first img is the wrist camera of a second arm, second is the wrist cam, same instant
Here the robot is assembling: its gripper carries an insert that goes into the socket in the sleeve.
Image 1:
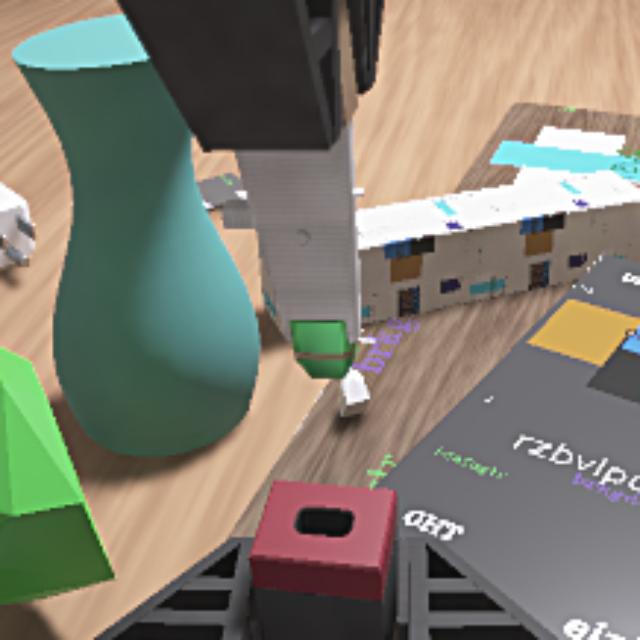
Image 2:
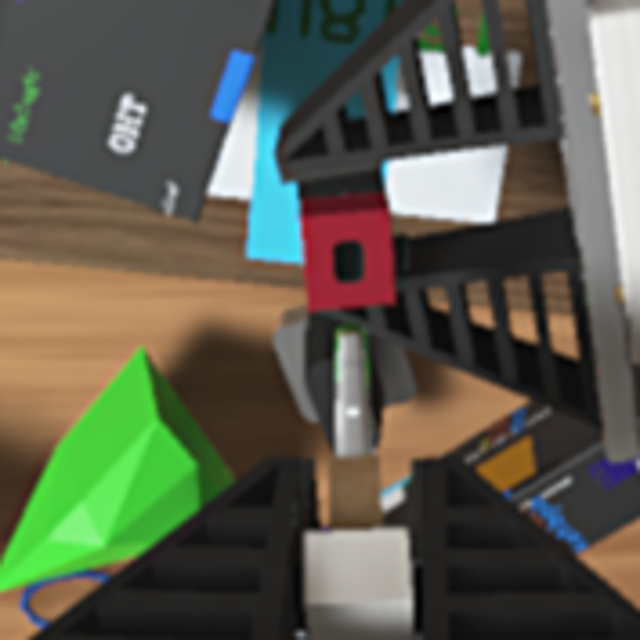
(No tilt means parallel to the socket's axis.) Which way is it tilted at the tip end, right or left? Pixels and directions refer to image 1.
right

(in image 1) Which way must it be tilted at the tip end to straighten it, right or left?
left

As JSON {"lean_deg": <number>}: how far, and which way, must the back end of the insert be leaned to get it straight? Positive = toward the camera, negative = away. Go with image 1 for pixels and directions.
{"lean_deg": 4}

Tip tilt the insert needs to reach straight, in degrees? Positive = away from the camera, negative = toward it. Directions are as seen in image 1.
+4°

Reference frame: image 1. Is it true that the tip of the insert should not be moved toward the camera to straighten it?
Yes

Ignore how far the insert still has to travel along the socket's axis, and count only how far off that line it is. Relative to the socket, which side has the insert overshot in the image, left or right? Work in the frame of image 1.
Right
